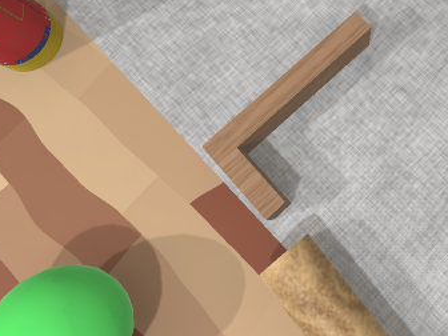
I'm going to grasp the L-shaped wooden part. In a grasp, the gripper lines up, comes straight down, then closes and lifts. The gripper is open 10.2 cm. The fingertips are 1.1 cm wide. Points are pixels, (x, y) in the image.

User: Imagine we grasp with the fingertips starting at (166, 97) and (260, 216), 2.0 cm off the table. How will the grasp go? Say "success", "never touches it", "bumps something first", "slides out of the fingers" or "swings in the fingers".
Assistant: bumps something first
